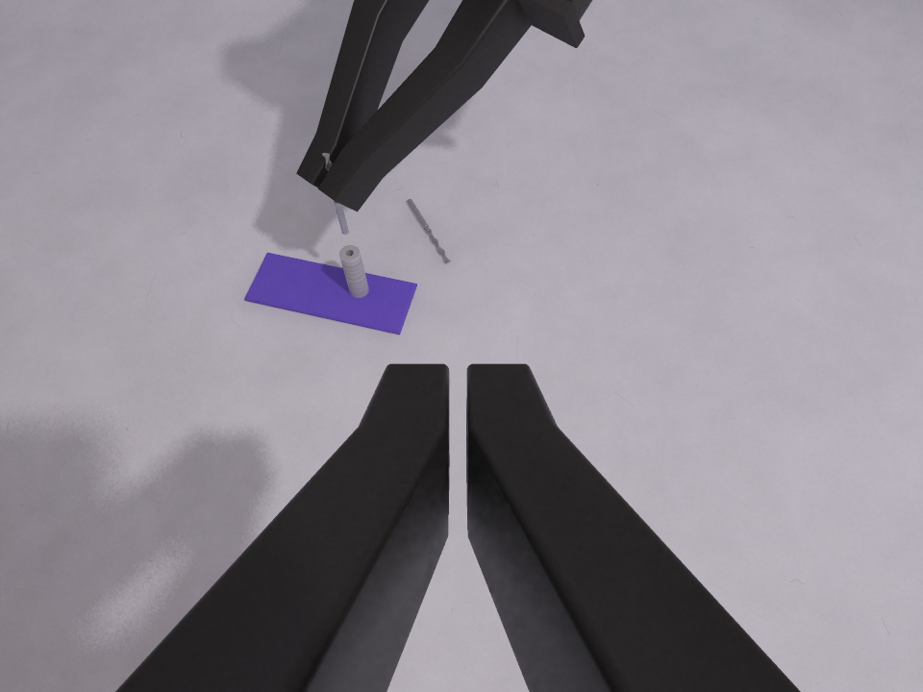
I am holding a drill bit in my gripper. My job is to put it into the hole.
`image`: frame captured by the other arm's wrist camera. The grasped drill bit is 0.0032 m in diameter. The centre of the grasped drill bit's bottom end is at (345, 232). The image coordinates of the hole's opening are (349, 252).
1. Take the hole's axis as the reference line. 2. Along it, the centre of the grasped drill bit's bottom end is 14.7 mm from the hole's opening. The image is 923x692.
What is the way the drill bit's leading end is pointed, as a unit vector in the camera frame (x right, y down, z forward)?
[0.02, 0.49, 0.87]
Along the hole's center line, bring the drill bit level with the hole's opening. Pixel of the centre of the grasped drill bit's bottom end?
(350, 252)
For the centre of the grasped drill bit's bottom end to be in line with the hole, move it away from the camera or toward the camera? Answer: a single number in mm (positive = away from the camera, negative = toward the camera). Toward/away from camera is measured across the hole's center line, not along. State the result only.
0
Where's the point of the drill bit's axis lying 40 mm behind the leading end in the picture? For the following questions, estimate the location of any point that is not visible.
(329, 169)
